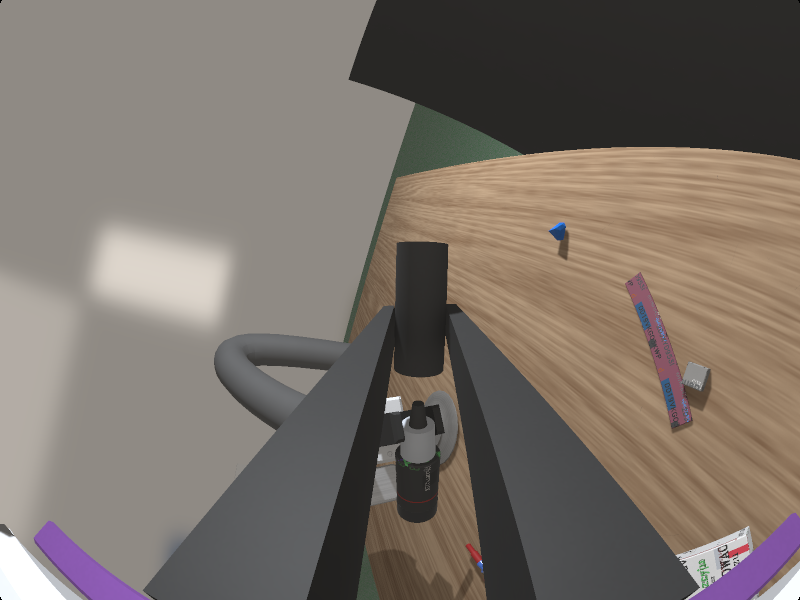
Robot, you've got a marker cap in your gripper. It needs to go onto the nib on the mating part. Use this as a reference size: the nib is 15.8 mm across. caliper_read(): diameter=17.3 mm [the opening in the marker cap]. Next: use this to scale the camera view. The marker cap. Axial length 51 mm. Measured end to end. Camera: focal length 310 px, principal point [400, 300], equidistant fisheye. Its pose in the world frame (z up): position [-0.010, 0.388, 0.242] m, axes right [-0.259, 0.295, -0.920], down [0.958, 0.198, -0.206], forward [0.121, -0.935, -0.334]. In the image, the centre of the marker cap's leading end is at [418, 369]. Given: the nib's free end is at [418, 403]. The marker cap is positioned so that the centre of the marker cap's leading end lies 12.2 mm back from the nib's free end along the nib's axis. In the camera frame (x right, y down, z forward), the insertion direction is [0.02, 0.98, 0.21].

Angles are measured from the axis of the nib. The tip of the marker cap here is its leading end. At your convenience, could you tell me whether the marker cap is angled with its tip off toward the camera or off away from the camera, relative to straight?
Toward

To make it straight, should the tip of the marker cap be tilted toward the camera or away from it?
The tip should be tilted 6.9° away from the camera.

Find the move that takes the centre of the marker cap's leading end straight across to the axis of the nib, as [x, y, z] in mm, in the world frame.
[0.8, 6.8, 2.6]

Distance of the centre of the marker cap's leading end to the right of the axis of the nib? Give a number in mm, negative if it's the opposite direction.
0.2

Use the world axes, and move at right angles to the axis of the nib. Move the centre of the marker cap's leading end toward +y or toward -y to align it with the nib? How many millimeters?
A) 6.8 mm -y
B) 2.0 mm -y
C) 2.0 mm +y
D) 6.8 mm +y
D

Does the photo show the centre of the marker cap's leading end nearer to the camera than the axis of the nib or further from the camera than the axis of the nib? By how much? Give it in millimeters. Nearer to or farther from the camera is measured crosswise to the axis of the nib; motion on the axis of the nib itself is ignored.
further, 7.3 mm

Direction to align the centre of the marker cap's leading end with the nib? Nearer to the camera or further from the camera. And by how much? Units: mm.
nearer, 7.3 mm

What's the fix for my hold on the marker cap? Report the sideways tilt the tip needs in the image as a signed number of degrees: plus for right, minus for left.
2.1°

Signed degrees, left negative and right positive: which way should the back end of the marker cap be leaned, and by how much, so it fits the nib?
-2.1°

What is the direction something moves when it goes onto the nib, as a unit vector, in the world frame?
[0.96, 0.00, -0.29]
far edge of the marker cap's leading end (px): [418, 362]
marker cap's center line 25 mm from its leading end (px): [420, 309]
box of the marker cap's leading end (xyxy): [394, 362, 443, 377]
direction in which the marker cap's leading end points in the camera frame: [-0.02, 1.00, 0.10]
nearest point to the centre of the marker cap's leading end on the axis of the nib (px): [418, 377]
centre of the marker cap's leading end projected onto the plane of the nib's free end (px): [418, 394]
